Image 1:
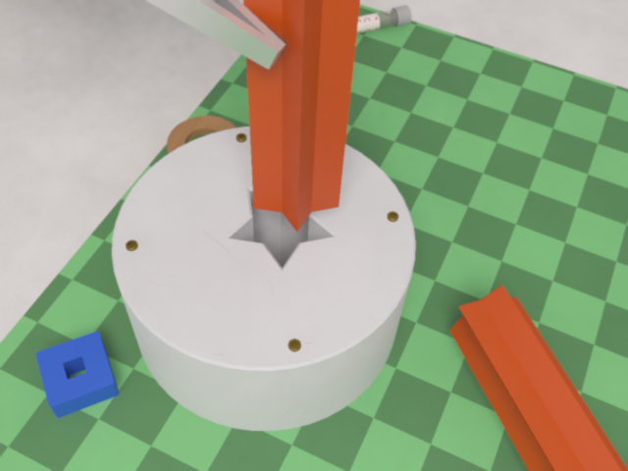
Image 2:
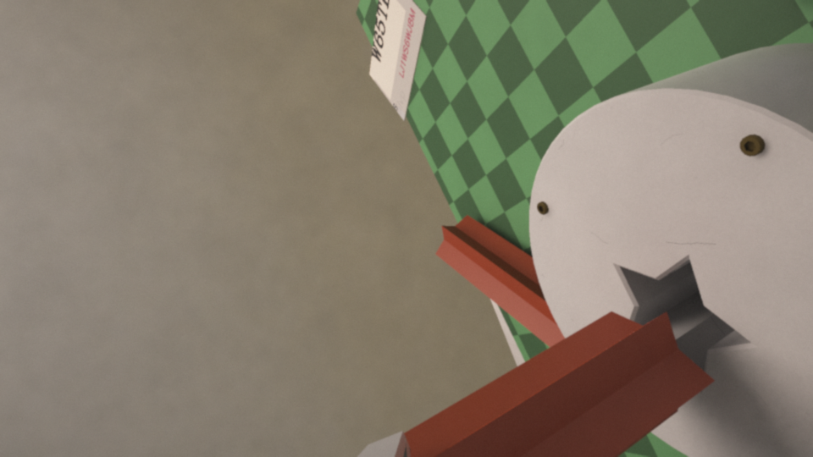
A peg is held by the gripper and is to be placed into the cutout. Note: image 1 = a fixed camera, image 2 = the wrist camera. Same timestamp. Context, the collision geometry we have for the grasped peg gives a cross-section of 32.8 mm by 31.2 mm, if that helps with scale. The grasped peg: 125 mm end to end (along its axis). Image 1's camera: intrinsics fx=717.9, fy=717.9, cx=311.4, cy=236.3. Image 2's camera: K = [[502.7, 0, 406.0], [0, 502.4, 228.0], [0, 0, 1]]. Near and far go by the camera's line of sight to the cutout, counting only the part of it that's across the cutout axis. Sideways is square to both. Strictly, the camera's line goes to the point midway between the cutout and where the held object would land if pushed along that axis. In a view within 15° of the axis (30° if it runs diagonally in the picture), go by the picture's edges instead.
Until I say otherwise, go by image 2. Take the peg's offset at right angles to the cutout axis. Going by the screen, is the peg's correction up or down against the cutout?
The correction is up on the screen.
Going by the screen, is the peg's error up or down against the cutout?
The error is down on the screen.
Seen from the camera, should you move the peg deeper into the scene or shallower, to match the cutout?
Shallower
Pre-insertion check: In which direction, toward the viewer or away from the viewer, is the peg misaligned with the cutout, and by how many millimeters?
Away from the viewer, 5.0 mm
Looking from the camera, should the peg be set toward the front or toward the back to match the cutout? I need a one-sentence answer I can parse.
It should be set toward the front.
